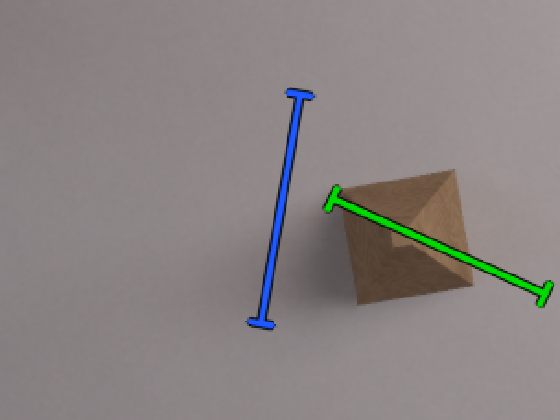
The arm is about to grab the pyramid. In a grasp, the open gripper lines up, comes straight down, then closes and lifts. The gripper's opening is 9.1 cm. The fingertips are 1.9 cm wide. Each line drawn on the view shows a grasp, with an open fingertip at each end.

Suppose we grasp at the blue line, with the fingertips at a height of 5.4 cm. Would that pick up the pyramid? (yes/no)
no
